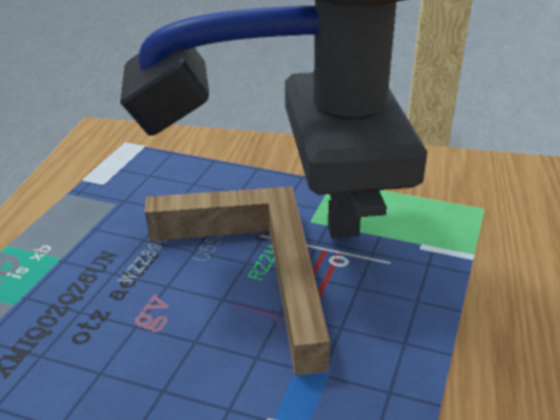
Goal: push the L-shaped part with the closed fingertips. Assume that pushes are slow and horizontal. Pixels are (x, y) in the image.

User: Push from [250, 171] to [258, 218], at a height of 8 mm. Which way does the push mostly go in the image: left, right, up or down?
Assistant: down

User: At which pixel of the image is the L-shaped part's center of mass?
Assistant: [261, 248]

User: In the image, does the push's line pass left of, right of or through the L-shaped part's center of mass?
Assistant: Through it

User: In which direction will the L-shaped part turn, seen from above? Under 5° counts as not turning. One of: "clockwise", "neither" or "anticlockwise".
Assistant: neither
